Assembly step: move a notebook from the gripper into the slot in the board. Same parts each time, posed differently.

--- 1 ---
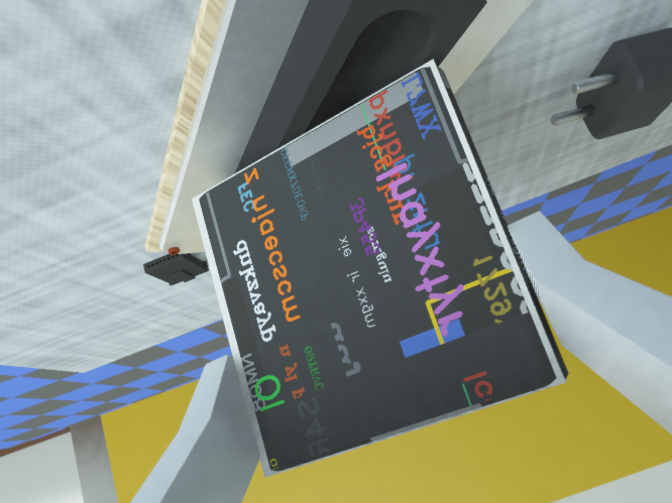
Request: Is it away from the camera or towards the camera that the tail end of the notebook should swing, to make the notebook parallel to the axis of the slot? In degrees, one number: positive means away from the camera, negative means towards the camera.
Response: -1
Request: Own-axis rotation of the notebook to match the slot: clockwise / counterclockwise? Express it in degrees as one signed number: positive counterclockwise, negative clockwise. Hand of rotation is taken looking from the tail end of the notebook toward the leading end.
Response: 36
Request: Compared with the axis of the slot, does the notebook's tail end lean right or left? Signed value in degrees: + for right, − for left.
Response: -1
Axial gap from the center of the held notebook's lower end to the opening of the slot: 1.5 mm

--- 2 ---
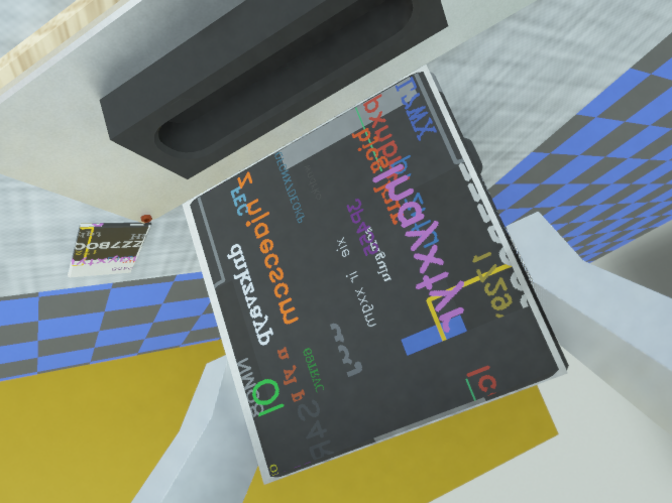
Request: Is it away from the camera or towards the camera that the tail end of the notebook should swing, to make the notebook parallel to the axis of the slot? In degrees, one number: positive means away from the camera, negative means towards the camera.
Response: 0
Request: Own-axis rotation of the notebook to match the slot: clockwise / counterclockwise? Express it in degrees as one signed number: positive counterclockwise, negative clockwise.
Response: 0
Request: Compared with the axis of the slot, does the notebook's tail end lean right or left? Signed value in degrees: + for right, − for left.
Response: 0
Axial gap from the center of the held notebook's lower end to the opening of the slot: 23.0 mm

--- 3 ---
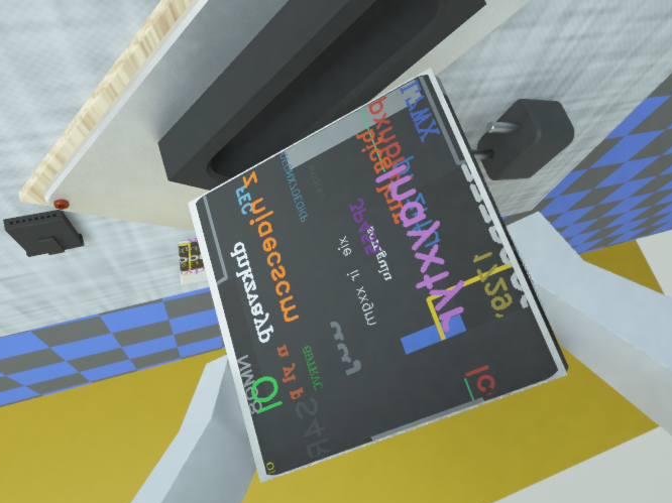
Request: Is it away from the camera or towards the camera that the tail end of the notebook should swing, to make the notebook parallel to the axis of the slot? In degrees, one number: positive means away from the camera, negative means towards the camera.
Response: 1
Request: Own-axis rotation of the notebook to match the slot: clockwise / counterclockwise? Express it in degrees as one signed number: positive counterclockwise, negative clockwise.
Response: 16
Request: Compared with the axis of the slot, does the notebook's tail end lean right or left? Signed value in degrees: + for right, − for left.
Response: -1
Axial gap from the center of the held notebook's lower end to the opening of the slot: 12.8 mm

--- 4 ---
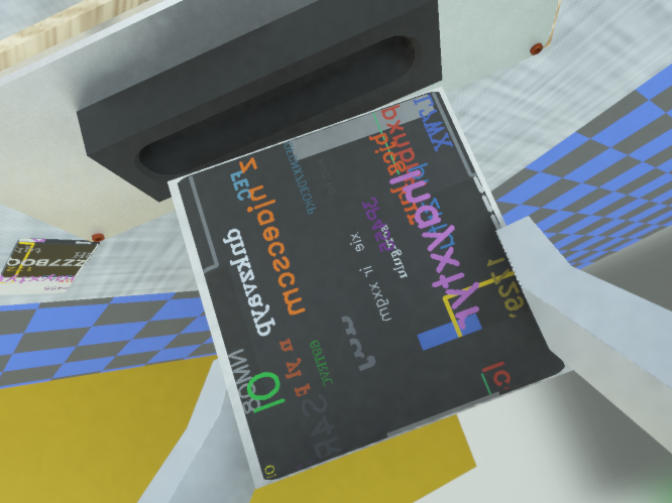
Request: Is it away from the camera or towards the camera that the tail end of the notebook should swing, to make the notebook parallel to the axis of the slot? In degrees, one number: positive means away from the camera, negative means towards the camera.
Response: 0
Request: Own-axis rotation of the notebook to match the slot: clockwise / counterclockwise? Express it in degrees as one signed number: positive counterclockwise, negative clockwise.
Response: 8
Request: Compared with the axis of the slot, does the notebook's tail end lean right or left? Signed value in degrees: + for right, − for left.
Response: 0
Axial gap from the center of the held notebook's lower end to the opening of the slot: 12.9 mm

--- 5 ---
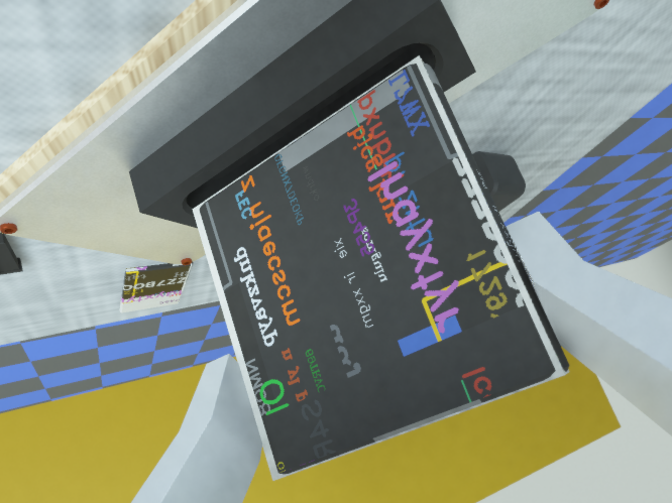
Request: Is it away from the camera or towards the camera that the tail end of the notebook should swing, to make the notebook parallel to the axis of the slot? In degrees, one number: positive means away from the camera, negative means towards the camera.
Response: 0
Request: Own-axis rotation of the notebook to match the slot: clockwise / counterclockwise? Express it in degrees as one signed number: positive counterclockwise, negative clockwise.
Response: 0
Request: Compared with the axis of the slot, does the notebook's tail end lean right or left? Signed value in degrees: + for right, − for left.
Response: 0
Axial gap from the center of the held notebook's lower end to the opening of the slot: 2.2 mm

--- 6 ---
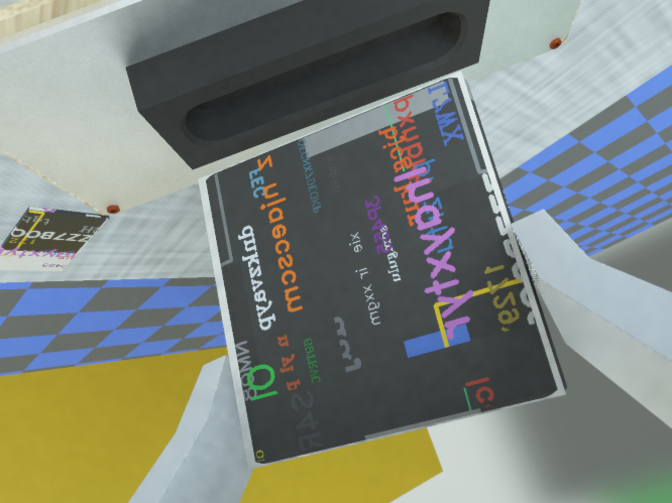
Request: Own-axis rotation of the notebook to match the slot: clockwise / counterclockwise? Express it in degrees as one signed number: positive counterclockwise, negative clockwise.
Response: -13
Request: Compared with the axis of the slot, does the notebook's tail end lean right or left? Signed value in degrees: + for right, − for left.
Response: -6
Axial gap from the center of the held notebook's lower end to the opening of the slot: 18.1 mm

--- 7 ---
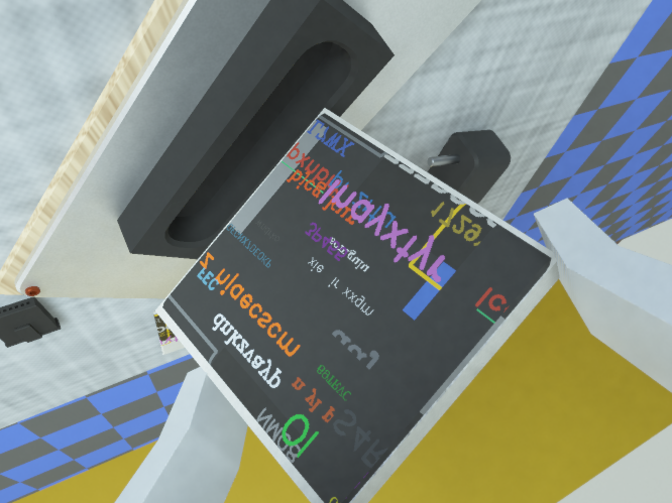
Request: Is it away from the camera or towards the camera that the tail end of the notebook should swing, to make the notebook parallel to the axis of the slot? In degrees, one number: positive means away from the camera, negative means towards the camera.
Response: 12
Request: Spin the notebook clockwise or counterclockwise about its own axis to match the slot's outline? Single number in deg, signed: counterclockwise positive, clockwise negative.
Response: 20
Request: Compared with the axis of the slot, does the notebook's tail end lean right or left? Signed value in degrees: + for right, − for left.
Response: 16
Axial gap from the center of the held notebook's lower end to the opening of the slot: 15.4 mm
